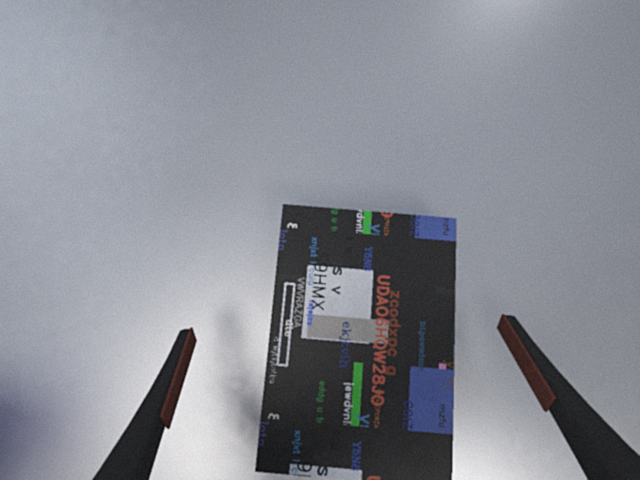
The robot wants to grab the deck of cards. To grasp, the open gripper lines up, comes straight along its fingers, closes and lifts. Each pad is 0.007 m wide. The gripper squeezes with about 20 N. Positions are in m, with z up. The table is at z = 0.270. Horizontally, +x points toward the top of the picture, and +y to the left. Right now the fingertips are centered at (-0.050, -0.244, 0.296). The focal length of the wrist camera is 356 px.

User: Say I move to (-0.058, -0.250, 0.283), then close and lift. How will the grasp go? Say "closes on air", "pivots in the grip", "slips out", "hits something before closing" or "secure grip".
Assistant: secure grip

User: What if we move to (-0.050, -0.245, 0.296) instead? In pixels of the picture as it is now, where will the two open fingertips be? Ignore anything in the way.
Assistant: (196, 333) and (499, 320)

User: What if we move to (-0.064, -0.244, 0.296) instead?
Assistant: (190, 379) and (500, 365)

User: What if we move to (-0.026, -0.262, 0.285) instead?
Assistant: (255, 265) and (525, 254)

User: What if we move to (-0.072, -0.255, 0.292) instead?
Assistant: (227, 400) and (529, 386)

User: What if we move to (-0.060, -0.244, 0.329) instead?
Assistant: (144, 391) and (573, 372)
